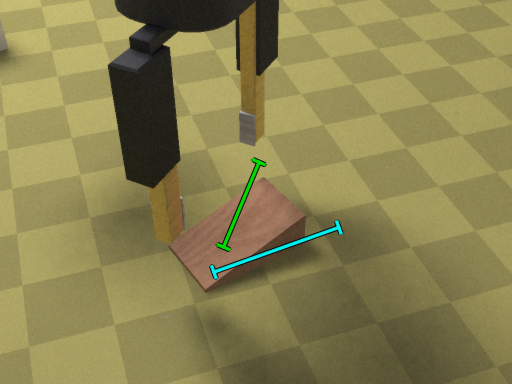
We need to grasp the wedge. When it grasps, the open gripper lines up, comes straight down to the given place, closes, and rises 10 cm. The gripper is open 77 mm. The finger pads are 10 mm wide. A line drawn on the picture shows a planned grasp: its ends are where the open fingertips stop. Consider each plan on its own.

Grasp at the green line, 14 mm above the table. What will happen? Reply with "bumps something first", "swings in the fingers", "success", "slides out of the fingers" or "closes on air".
slides out of the fingers

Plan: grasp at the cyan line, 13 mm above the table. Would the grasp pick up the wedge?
No

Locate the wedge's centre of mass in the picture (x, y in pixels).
[248, 230]
